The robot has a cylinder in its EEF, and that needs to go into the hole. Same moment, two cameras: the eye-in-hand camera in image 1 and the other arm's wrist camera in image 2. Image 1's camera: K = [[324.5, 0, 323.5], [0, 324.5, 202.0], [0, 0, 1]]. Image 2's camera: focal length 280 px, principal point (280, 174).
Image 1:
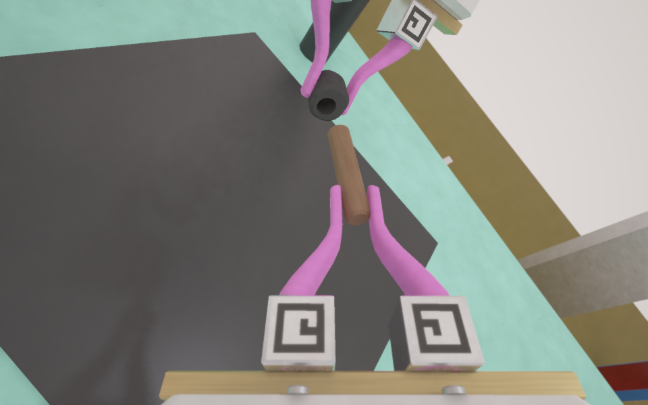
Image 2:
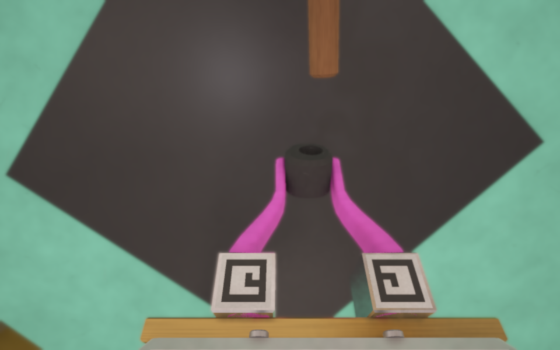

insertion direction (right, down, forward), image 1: [-0.11, -0.75, 0.65]
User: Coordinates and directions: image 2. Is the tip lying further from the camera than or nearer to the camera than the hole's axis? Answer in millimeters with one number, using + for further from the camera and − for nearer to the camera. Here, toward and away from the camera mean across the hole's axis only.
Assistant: -6.2
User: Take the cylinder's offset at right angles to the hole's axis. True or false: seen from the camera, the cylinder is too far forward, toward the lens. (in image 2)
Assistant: True
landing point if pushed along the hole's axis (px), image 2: (318, 156)
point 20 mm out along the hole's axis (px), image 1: (331, 130)
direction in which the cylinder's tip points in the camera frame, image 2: [0.07, 0.91, 0.41]
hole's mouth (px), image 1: (326, 106)
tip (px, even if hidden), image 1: (338, 131)
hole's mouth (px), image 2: (310, 150)
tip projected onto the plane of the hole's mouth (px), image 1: (329, 94)
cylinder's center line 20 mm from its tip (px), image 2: (323, 9)
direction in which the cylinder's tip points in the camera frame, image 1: [-0.13, -0.81, 0.57]
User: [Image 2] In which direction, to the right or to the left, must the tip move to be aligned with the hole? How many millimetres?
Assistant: left, 3.1 mm
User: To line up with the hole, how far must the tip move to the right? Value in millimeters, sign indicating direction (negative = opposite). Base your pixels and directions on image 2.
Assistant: -3.1
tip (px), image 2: (323, 76)
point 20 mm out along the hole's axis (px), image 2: (313, 101)
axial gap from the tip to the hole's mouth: 29.9 mm
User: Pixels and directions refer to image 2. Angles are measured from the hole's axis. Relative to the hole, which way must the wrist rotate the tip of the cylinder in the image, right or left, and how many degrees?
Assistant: Left, 4.4 degrees
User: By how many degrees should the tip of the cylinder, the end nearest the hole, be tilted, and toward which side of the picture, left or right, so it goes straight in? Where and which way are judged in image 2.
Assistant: 4.4° to the left
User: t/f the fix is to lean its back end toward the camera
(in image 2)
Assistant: true
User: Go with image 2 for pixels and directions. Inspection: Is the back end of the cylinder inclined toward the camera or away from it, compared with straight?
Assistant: The back end is inclined 3.2° away from the camera.
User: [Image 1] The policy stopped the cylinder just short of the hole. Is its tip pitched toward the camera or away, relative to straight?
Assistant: Its tip is pitched toward the camera.
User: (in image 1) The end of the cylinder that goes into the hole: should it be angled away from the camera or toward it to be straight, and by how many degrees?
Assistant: Away from the camera, 5.4°
